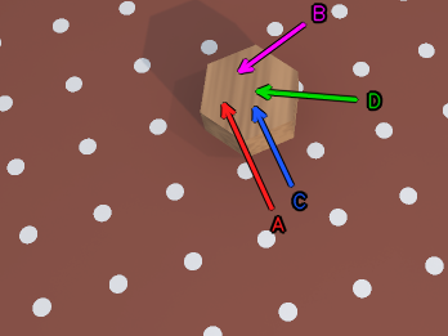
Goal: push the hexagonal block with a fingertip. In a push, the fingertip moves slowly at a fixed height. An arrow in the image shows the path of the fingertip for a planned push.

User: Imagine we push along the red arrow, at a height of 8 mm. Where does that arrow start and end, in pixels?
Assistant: From [271, 208] to [224, 105]

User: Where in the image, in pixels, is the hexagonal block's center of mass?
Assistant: [251, 101]

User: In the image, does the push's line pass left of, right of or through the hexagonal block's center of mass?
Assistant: Left of it

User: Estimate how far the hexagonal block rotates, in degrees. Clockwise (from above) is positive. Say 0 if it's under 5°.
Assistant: 27
